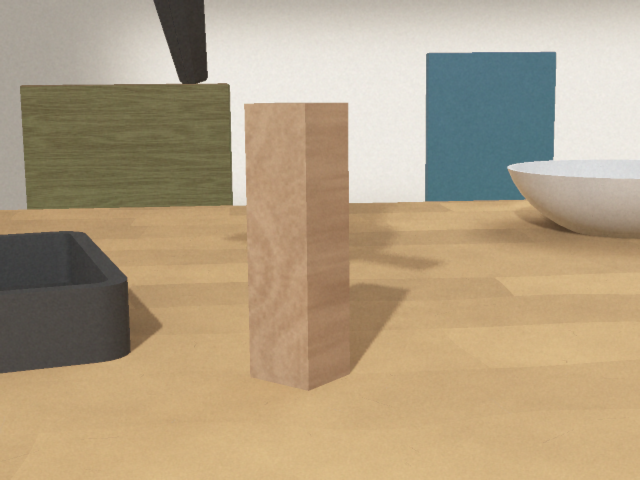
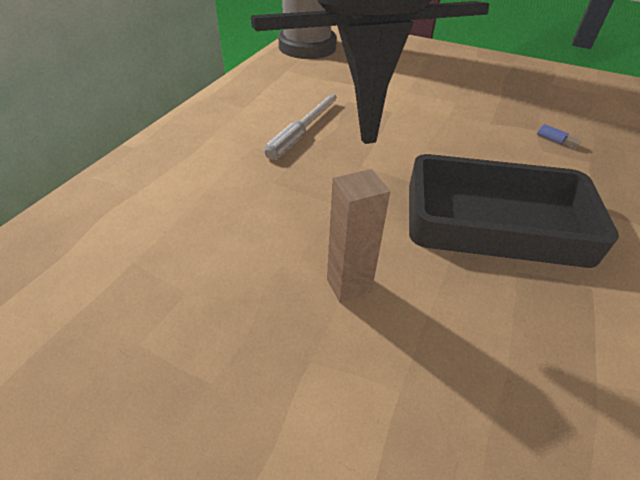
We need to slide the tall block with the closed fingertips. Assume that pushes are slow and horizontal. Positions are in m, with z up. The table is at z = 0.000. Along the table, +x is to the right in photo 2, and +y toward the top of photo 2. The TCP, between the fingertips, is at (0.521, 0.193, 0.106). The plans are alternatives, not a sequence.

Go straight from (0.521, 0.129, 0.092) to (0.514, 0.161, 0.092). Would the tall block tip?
Yes

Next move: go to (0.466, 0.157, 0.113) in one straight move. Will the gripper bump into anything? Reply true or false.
false

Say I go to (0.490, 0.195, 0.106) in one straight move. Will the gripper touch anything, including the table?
No.
